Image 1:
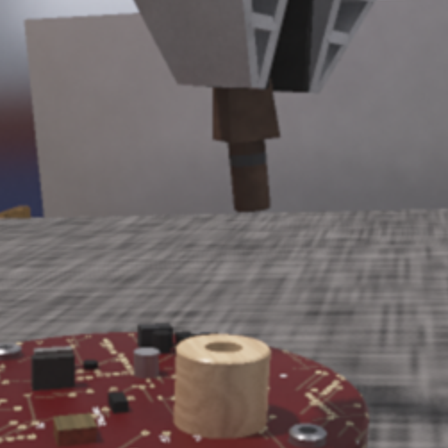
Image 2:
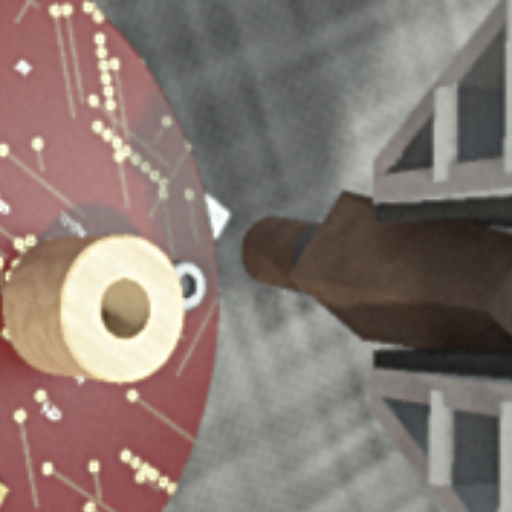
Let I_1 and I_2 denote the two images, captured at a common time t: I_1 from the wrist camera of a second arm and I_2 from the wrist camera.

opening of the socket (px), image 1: (223, 347)
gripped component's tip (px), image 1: (252, 208)
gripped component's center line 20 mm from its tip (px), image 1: (242, 103)
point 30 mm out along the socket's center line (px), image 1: (230, 189)
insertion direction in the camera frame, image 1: [-0.06, 0.99, 0.14]
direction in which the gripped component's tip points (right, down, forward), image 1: [0.08, 0.97, 0.21]
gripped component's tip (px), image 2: (268, 249)
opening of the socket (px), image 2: (125, 308)
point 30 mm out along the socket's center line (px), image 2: (292, 315)
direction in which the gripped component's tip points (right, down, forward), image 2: [-0.45, -0.15, 0.88]
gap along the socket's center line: 26 mm
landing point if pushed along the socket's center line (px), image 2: (127, 253)
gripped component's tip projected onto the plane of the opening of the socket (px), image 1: (246, 340)
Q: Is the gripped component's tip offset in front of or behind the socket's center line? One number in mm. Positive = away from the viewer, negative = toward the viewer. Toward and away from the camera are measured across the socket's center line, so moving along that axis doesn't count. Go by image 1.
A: 5
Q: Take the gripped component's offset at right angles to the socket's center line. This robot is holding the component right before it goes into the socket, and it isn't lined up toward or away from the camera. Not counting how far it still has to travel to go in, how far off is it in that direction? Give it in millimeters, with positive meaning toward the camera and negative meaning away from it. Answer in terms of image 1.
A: -5 mm
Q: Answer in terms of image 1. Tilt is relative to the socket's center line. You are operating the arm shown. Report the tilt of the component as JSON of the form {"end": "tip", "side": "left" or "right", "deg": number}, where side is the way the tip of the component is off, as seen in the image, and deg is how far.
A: {"end": "tip", "side": "right", "deg": 8}
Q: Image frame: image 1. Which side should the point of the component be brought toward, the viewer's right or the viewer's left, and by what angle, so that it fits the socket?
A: The viewer's left, 8°
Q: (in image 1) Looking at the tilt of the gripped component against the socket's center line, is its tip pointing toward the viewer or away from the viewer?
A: away
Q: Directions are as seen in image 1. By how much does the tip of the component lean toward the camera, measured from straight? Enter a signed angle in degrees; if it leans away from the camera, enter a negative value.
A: -4°
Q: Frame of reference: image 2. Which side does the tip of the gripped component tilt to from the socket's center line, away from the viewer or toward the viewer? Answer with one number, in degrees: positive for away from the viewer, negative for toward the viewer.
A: 4
